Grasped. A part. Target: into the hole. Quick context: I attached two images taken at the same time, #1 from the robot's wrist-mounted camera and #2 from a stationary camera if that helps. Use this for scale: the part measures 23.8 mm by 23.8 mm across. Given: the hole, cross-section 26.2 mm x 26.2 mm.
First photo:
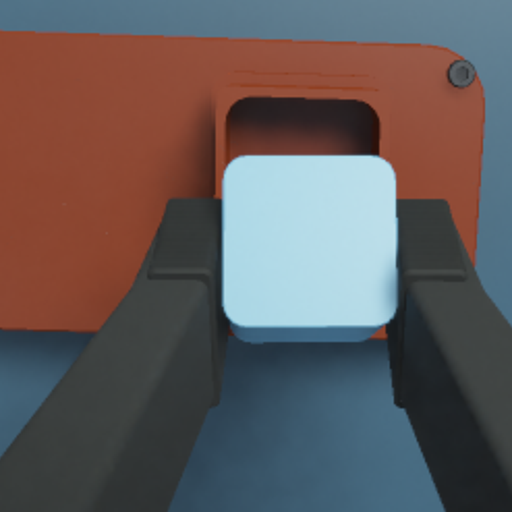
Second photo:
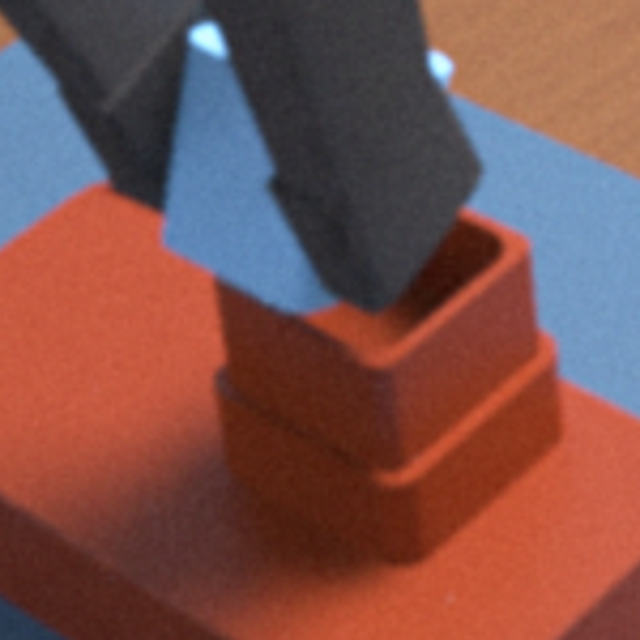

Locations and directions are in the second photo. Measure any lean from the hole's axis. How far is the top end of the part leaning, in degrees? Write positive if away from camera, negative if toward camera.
+14°

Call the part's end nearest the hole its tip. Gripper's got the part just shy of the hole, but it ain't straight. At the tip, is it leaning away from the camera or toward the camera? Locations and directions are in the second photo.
Toward

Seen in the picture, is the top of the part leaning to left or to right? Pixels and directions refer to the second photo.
right

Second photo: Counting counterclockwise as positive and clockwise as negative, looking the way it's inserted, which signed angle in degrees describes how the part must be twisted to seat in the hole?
-2°

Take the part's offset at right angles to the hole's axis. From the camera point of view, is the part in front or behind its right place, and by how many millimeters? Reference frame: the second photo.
In front, 10 mm
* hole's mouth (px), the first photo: [301, 175]
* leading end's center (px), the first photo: [303, 269]
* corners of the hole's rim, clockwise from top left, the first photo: [225, 95], [381, 100], [374, 253], [223, 249]
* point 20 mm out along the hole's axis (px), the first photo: [303, 191]
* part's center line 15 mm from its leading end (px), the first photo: [307, 254]
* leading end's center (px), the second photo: [288, 255]
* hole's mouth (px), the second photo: [371, 259]
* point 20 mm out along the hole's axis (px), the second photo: [354, 131]
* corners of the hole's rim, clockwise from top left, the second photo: [222, 275], [362, 167], [520, 244], [380, 360]
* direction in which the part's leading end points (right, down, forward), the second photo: [-0.13, 0.95, 0.27]
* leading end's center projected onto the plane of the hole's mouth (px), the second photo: [298, 323]
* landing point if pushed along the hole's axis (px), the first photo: [302, 256]
